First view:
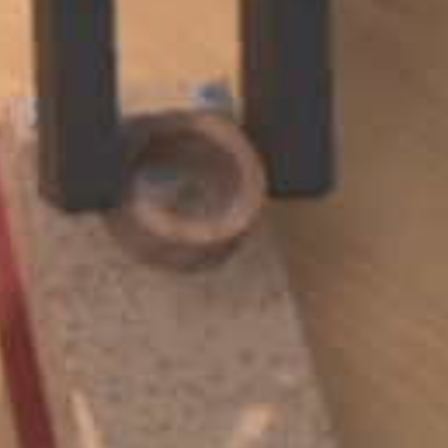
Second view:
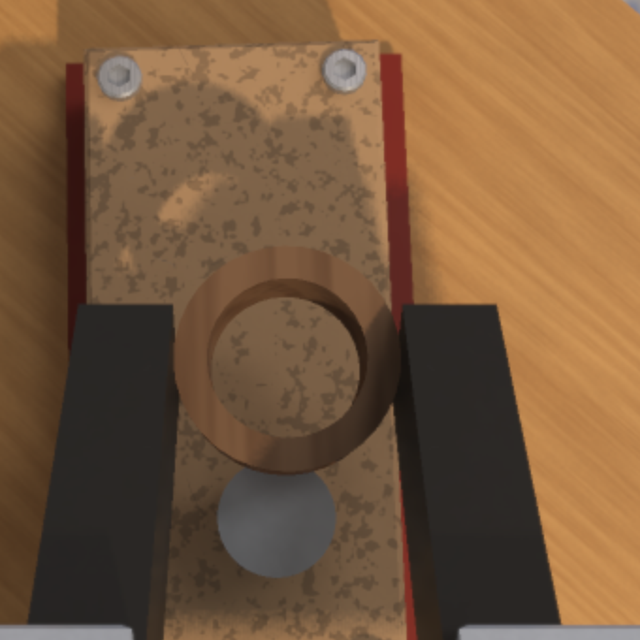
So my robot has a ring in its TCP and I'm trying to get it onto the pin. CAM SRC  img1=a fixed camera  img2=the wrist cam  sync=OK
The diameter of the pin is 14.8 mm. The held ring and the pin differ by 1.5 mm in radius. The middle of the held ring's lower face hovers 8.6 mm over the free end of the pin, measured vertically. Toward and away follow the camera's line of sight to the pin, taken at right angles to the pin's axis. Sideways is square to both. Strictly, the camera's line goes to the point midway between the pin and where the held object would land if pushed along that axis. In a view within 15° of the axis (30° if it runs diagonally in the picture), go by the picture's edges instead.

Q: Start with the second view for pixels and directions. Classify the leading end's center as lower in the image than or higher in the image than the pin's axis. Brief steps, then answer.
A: Leading end at (285, 370), pin at (276, 517)
Gap along the axis ≈ 8.6 mm
Pushed straight on, it lands at (284, 378)
Its miss has a component of 138.7 px up in the image
Scale that way ≈ 7.95 px/mm
Offset = 138.7 / 7.95 = 17.4 mm
Answer: Higher
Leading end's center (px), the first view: (173, 209)
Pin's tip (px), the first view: (147, 148)
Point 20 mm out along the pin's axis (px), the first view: (172, 84)
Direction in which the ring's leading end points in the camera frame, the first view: [-0.08, 0.54, 0.84]
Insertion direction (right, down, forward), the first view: [-0.08, 0.54, 0.84]
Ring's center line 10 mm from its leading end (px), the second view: (287, 358)
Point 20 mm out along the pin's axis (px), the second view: (278, 516)
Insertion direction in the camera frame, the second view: [0.00, 0.14, 0.99]
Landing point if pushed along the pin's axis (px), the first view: (162, 234)
